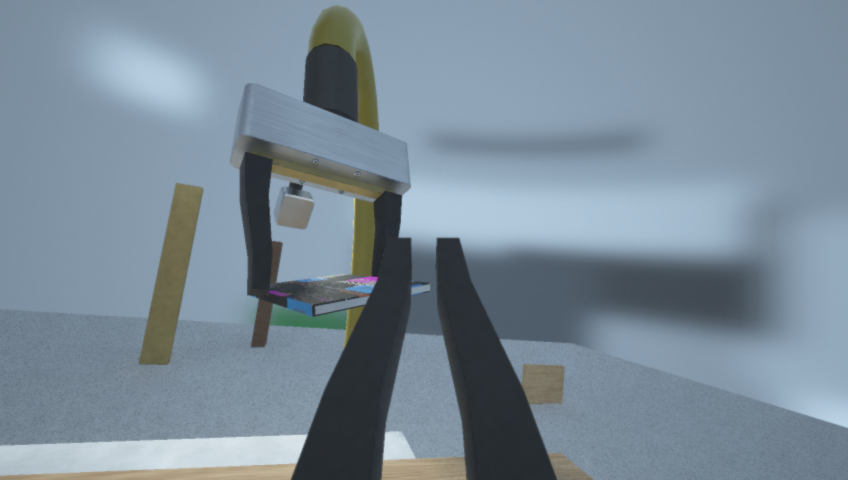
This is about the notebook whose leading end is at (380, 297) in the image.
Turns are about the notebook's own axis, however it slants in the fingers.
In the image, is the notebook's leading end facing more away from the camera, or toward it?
toward
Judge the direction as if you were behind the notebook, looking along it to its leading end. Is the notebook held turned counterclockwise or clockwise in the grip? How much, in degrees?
12° clockwise
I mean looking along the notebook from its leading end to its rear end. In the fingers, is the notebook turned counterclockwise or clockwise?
counterclockwise
